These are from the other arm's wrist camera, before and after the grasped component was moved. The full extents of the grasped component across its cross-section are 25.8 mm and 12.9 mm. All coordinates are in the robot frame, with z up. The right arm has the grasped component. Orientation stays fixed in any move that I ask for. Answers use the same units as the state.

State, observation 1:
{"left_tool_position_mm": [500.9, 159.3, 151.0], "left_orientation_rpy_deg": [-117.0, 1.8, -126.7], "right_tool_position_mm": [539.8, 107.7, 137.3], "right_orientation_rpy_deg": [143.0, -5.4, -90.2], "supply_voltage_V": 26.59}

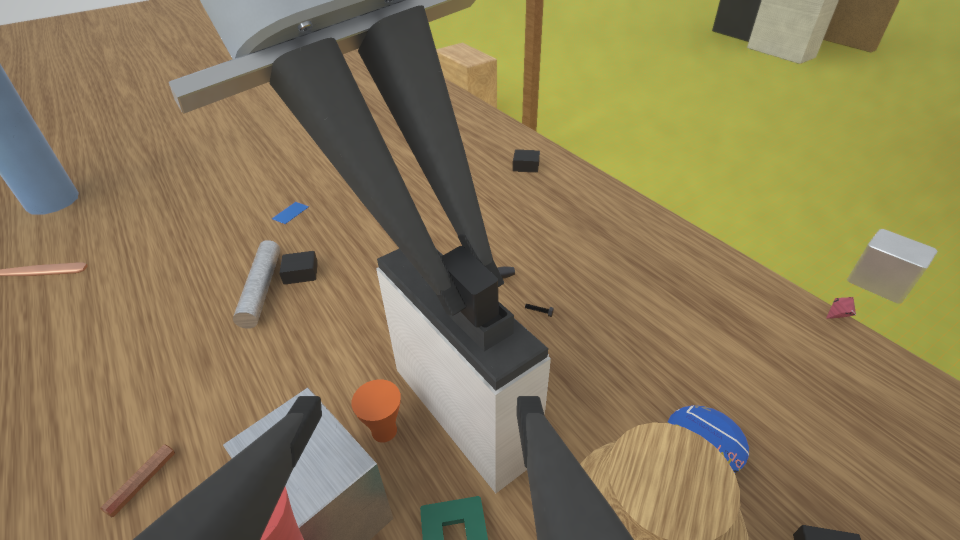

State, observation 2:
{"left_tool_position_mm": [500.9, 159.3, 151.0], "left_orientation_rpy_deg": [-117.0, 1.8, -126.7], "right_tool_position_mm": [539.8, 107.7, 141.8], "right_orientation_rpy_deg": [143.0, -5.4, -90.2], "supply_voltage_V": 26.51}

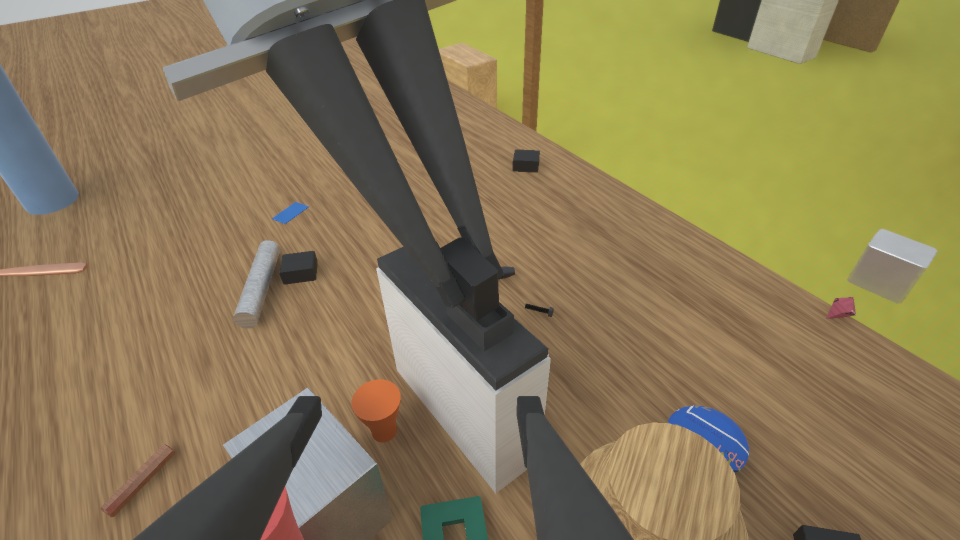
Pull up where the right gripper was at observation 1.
[539.8, 107.7, 137.3]
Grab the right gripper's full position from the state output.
[539.8, 107.7, 141.8]
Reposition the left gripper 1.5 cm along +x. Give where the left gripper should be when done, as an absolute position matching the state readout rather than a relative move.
[515.9, 159.3, 151.0]
